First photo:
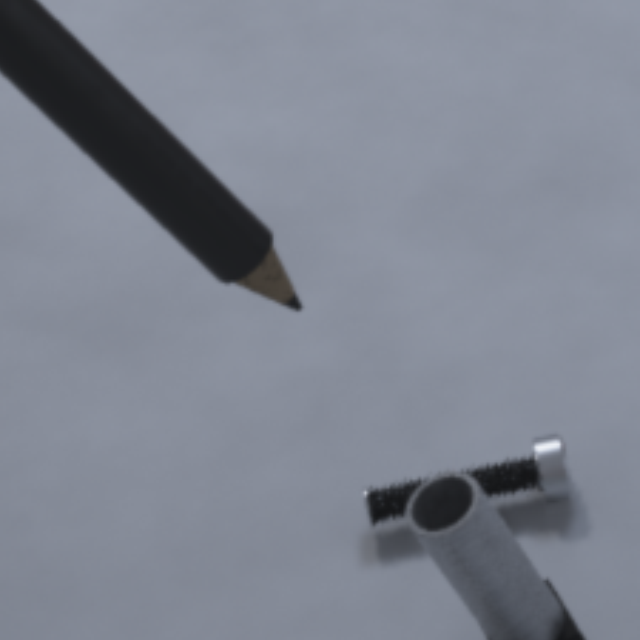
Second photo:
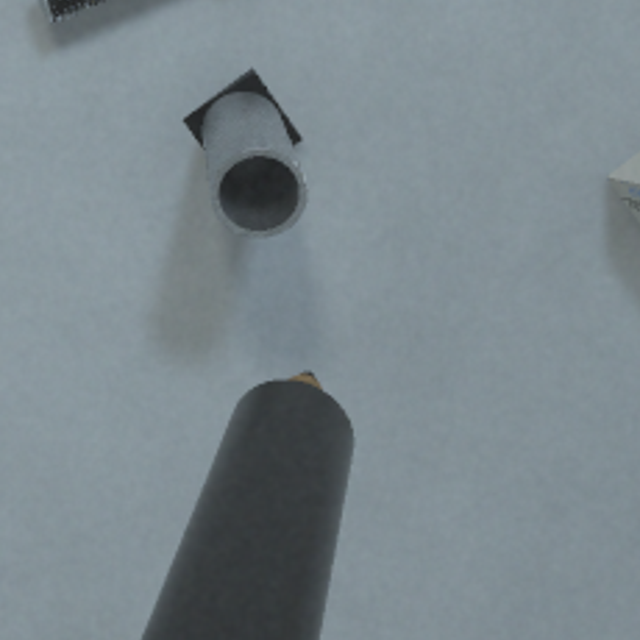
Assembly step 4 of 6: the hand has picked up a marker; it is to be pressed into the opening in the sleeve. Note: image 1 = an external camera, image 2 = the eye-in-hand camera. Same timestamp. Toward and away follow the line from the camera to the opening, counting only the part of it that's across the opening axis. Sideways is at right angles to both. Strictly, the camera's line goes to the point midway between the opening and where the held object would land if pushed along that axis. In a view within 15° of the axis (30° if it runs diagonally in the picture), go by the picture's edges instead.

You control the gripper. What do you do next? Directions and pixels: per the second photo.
Swing the marker's tail end 12 degrees to the right and 5 degrees away from the viewer, pivoting on its leading end. Move the marker 3.6 mm toward the viewer. Then slide it straight in.
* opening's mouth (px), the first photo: (442, 503)
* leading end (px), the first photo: (299, 308)
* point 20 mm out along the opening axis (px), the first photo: (409, 456)
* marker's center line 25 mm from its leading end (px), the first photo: (228, 239)
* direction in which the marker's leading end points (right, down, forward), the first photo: [0.49, 0.56, 0.67]
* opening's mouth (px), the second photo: (258, 193)
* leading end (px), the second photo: (308, 376)
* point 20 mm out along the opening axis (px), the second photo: (266, 223)
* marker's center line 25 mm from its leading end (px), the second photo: (285, 453)
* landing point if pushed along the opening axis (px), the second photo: (263, 209)
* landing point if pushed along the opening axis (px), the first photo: (443, 514)
